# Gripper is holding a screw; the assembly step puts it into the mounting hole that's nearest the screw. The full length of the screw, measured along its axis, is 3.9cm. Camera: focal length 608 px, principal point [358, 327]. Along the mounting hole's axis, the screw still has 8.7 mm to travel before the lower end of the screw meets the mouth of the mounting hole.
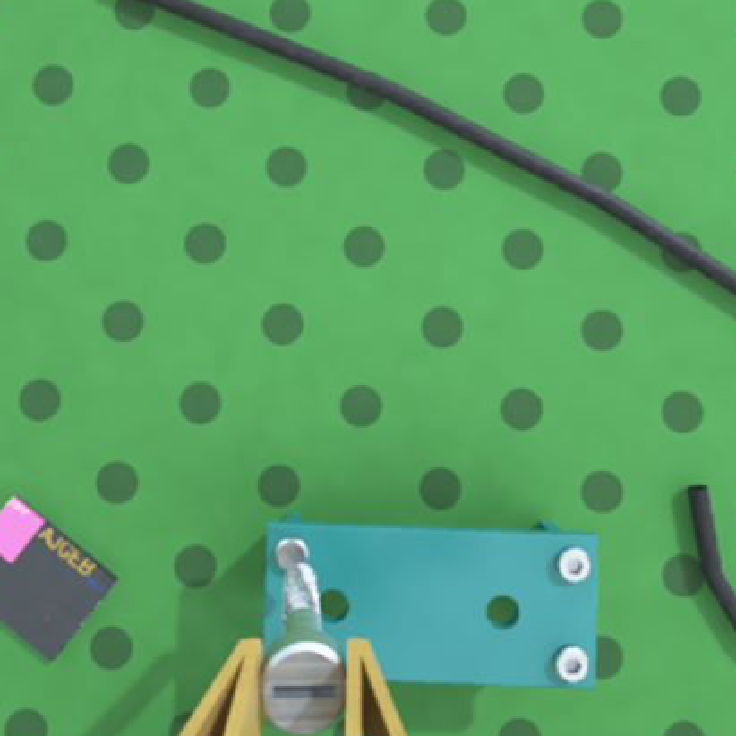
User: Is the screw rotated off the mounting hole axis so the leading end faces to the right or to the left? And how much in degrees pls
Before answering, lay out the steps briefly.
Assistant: Leading end at [299, 578]
30 mm back along its center line: [303, 656]
If it were straight, that would be at [279, 657]
The difference has a component of 23.1 px to the right
At about 7.16 px/mm, that's 23.1 / 7.16 = 3.2 mm
Its tail end leans asin(3.2 / 30) = 6° that way, so its leading end points to the left
=> left, 6°
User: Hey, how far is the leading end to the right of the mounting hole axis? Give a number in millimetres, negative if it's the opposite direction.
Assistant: -7.2
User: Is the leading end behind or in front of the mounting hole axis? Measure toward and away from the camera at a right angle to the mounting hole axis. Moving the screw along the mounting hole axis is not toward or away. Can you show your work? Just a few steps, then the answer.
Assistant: Leading end at [299, 578], mounting hole at [332, 606]
Gap along the axis ≈ 8.7 mm
Pushed straight in, it lands at [304, 563]
Its miss has a component of 37.4 px toward the viewer
Scale that way ≈ 5.02 px/mm
Offset = 37.4 / 5.02 = 7.5 mm
=> in front
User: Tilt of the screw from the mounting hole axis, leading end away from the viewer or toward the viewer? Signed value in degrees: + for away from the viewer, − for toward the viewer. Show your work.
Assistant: Leading end at [299, 578]
30 mm back along its center line: [303, 656]
If it were straight, that would be at [279, 657]
The difference has a component of 4.8 px toward the viewer
At about 7.33 px/mm, that's 4.8 / 7.33 = 0.7 mm
Its tail end leans asin(0.7 / 30) = 1° that way, so its leading end points away from the viewer
=> 1
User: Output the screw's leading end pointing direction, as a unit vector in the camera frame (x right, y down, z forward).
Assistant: [-0.11, 0.05, 0.99]
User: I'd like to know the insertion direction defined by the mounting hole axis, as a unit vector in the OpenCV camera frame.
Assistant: [0.00, 0.05, 1.00]
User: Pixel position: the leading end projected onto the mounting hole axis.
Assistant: [330, 625]
